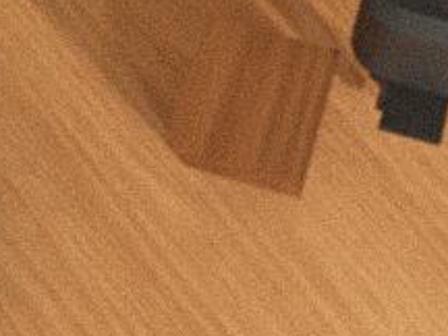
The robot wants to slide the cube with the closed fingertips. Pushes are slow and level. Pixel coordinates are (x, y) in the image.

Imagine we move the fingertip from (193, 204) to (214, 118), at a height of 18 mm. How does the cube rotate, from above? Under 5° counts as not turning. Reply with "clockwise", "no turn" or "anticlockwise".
clockwise
